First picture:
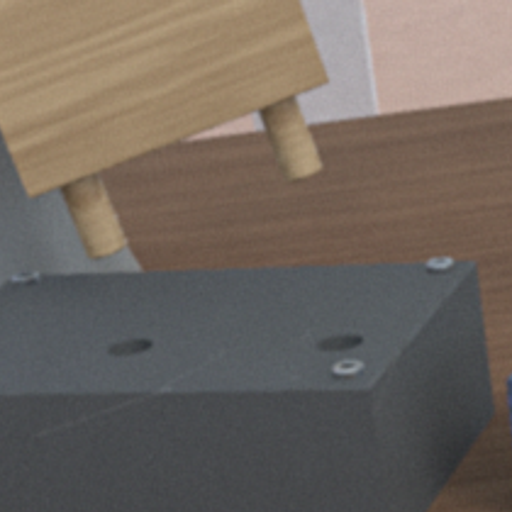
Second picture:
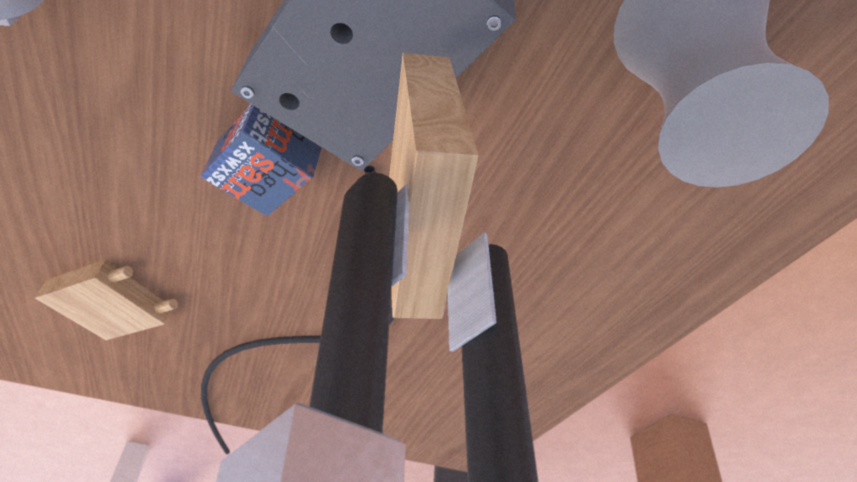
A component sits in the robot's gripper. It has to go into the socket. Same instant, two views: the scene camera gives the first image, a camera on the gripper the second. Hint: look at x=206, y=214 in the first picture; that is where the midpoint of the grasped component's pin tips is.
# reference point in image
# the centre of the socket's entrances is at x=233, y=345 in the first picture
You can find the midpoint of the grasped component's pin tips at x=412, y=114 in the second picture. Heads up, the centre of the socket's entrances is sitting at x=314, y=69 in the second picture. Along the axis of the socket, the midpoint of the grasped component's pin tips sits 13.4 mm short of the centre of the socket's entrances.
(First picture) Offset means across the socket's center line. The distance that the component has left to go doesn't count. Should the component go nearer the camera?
Yes
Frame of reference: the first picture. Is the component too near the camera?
No
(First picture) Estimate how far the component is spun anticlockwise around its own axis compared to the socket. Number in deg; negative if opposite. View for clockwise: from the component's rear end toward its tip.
31.4
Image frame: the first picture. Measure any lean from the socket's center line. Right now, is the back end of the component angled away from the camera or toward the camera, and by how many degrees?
Away from the camera, 6.2 degrees
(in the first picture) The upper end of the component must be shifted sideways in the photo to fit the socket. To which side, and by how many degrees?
Right, 11.3°
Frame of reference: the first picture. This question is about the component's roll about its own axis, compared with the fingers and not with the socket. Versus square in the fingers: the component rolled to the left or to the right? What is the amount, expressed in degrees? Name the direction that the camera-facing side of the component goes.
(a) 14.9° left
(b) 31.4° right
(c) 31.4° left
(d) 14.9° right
b
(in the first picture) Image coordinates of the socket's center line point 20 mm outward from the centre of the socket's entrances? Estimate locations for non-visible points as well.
x=214, y=238
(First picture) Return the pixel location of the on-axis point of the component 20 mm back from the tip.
x=168, y=116
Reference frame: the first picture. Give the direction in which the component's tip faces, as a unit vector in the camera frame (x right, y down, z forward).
[0.33, 0.88, 0.33]
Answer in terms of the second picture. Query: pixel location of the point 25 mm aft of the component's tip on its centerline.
x=417, y=147
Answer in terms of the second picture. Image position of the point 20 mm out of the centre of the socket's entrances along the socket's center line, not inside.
x=303, y=99
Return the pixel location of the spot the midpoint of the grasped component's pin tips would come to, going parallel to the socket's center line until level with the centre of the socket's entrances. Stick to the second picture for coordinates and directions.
x=415, y=94
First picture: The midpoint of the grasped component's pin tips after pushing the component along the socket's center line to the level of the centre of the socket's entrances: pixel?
x=218, y=280
